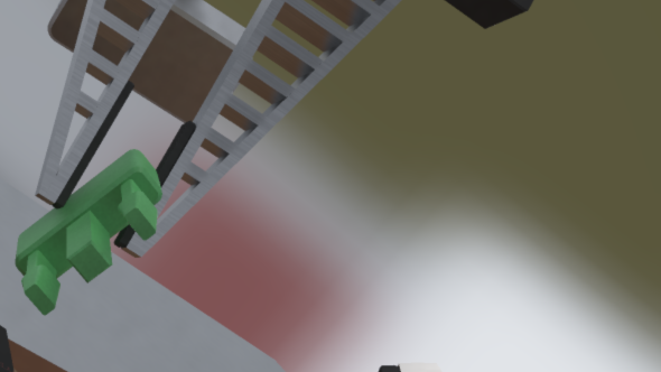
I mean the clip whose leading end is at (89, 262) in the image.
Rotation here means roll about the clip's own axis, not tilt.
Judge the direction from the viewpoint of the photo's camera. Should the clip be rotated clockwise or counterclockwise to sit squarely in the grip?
Counterclockwise
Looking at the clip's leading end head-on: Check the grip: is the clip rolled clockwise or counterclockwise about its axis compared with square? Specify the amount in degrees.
Clockwise, 19 degrees
